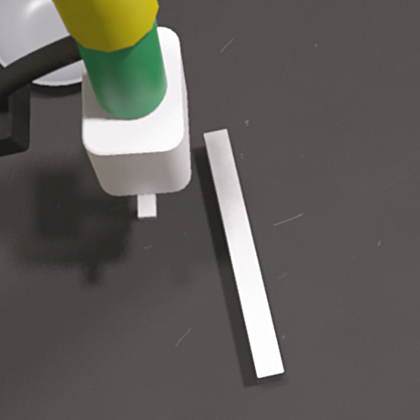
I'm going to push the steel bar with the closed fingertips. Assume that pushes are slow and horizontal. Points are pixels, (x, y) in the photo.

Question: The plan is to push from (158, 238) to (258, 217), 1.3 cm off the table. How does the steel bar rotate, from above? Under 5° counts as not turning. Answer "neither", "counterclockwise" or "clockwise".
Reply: clockwise
